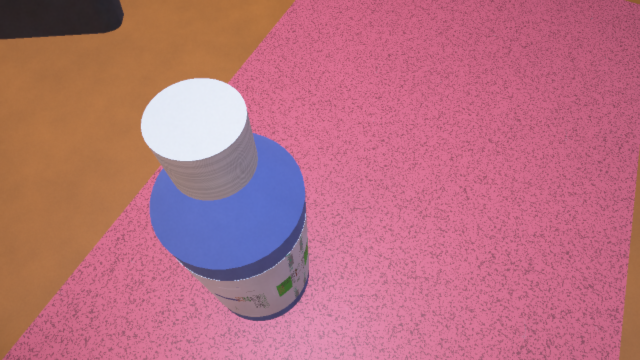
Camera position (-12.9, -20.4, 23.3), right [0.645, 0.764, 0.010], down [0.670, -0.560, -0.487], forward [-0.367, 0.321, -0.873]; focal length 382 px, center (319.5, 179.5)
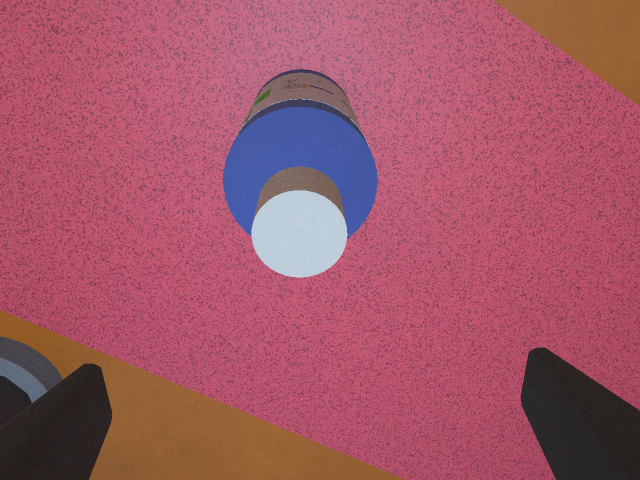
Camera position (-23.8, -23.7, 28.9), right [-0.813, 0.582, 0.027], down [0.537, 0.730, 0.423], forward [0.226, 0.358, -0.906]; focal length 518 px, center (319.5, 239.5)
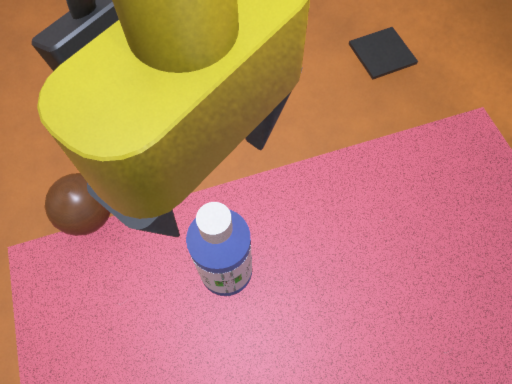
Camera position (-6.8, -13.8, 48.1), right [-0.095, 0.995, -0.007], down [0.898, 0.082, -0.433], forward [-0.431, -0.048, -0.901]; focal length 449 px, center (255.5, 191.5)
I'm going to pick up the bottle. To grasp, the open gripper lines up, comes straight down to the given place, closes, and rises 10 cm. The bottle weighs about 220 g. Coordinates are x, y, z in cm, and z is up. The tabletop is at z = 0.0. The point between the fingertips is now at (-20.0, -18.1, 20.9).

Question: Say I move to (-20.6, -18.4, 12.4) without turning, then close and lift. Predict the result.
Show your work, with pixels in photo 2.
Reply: Open fingertips: (201, 203) and (440, 195)
Their height above the table: 12.4 cm
Way in: clear.
The fingers overlap it by 2.7 cm from their tips.
Width at the pads: 3.3 cm
Once gripped, the pads press on it about 20° from head-on.
Weight: about 220 g
Center of mass: (301, 153), 0.1 cm horizontally from the middle of where it's gripped
The pads can hold that.
Answer: It's held firmly, and lifts cleanly.
